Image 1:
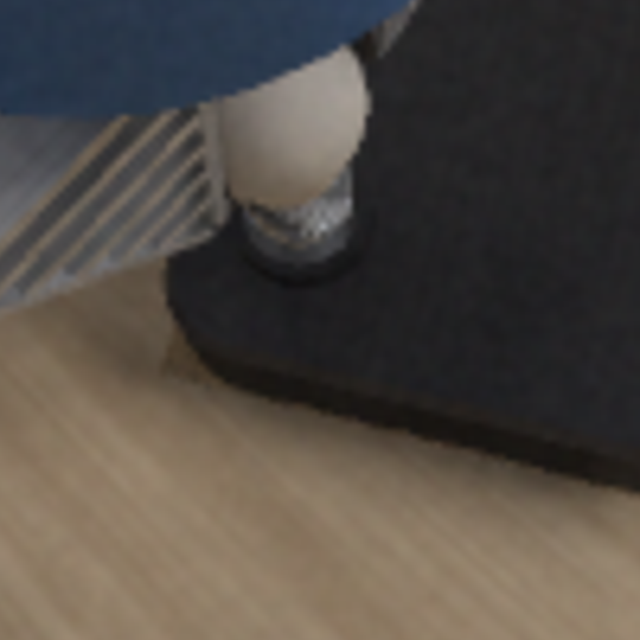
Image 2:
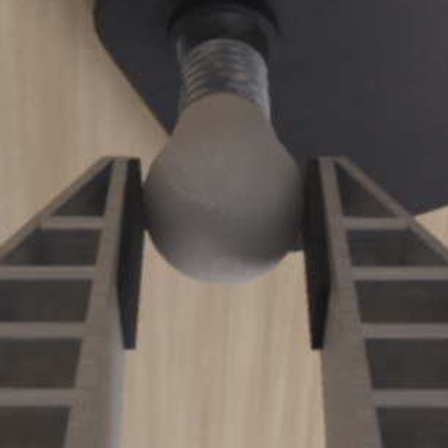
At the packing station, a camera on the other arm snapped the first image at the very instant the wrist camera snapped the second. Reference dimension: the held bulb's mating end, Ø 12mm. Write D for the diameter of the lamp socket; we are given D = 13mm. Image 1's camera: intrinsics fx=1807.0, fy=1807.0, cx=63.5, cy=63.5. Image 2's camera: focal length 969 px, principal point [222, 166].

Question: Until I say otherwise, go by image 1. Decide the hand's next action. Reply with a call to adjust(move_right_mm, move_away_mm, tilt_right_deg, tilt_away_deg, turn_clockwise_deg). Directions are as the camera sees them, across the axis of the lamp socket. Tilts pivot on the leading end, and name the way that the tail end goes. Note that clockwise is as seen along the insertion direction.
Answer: adjust(-0.3, 0.3, 0, 0, 0)
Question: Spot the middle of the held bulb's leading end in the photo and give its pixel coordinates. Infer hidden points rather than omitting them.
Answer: [299, 197]
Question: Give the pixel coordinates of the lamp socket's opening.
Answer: [300, 208]
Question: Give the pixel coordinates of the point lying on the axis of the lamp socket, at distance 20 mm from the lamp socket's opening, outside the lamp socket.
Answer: [275, 137]
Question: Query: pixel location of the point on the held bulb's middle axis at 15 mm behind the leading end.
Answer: [279, 143]
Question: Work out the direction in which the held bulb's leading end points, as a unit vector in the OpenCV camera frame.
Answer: [0.25, 0.43, 0.87]
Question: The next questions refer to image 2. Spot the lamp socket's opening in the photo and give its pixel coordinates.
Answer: [223, 51]
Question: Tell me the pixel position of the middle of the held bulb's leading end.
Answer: [223, 71]
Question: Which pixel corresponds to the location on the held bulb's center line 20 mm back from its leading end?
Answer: [223, 175]
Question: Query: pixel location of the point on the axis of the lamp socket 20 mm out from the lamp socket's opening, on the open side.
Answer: [222, 150]
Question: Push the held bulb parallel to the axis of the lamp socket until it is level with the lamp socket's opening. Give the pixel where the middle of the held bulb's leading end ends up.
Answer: [224, 53]
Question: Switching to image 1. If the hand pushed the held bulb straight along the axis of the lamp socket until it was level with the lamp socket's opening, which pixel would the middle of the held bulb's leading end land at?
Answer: [304, 210]
